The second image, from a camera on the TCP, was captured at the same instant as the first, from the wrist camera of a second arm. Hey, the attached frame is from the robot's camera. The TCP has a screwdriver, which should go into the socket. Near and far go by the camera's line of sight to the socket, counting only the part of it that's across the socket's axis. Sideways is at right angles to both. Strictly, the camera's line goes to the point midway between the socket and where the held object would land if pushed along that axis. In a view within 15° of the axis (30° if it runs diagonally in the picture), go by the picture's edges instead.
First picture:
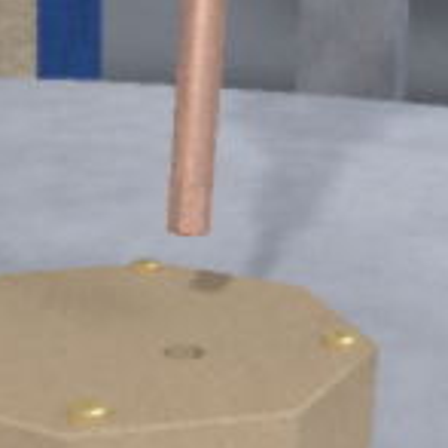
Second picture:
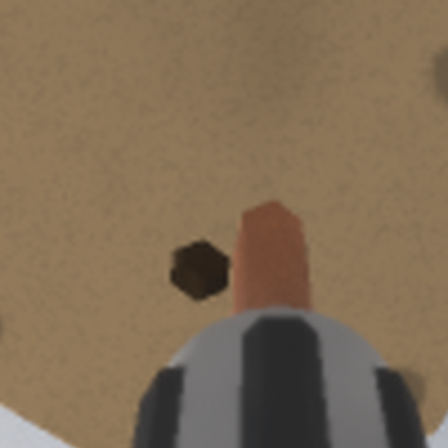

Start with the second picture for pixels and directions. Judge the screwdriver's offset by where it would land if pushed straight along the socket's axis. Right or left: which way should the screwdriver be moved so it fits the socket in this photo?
left

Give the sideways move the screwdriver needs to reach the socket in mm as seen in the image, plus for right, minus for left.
-6 mm

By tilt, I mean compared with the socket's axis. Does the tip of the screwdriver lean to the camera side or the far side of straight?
It leans to the far side, by 4.7°.

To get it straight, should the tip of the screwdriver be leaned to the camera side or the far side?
Lean it 4.7° to the camera side.

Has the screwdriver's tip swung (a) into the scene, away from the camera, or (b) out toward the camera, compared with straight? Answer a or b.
a

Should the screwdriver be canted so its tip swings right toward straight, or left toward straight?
Right

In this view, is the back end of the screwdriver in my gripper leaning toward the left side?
No

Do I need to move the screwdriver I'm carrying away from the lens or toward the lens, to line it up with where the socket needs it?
I need to move it away from the lens.

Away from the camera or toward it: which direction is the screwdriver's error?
Toward the camera.
